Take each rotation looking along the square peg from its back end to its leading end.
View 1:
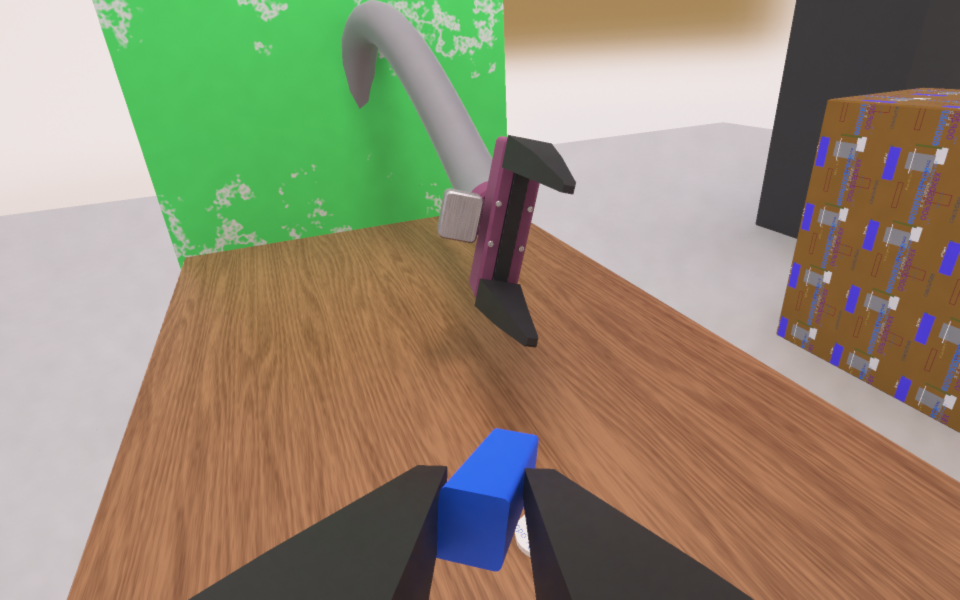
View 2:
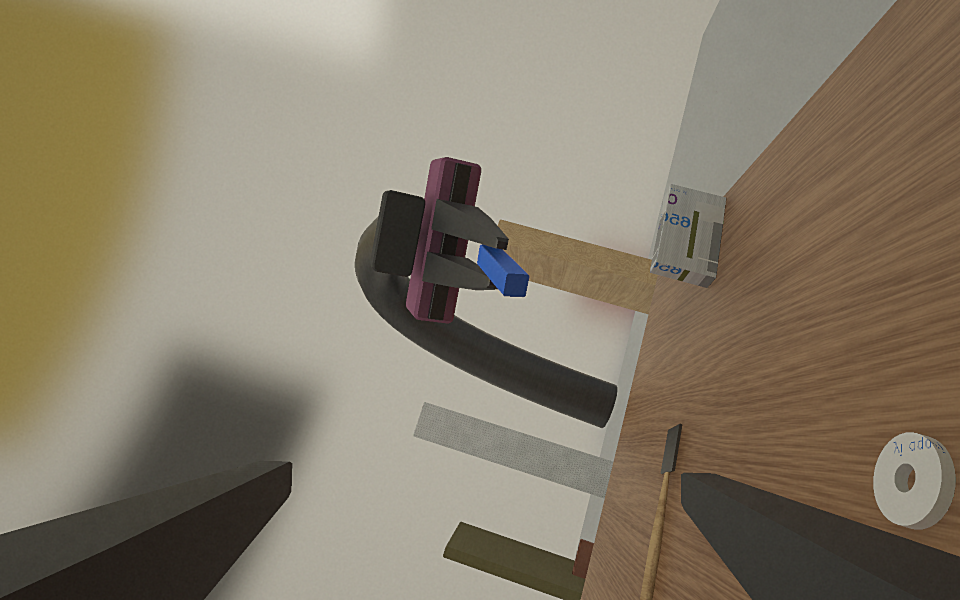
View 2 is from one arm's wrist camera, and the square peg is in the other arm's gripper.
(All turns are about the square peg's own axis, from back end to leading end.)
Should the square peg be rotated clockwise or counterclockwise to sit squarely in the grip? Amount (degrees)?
5.9° counterclockwise
